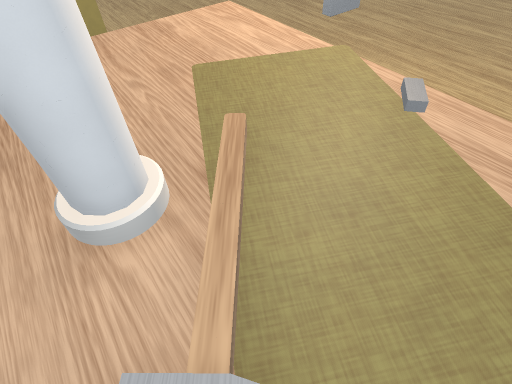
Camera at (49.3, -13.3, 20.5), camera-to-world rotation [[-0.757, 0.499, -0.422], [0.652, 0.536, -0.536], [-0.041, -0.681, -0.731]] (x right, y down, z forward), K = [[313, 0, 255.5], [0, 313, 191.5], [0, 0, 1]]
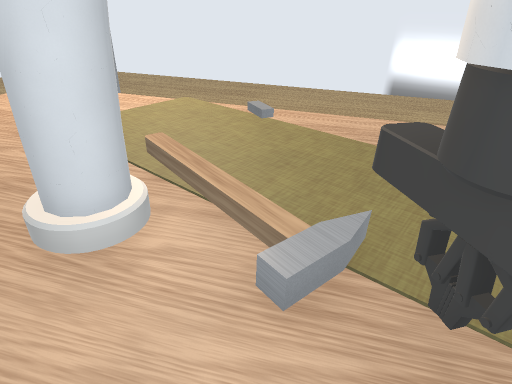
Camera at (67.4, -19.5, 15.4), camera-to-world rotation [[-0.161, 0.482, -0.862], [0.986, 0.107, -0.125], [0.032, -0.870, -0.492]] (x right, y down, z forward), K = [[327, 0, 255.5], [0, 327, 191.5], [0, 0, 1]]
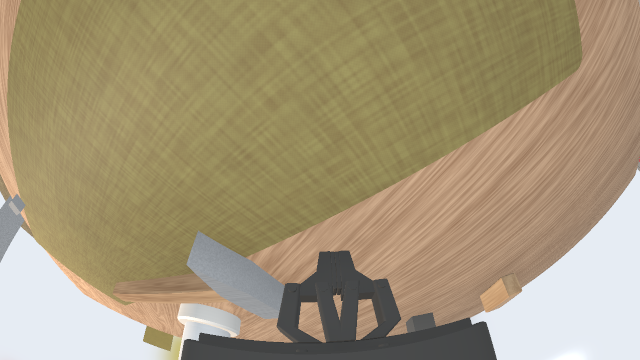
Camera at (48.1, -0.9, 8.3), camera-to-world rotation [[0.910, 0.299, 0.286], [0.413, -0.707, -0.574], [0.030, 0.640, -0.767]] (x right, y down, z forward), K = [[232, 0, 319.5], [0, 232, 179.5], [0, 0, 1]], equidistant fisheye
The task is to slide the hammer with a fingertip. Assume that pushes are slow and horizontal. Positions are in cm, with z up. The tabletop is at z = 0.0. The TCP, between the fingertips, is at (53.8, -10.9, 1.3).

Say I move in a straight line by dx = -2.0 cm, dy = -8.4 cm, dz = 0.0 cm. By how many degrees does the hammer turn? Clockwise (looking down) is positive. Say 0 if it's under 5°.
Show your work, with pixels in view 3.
The push goes from (334, 255) to (265, 297).
In view 3, it goes mostly left.
The center of mass is at (231, 289).
The push's line passes below the center of mass.
Pushing left, below the center of mass, turns it clockwise.
Answer: 15
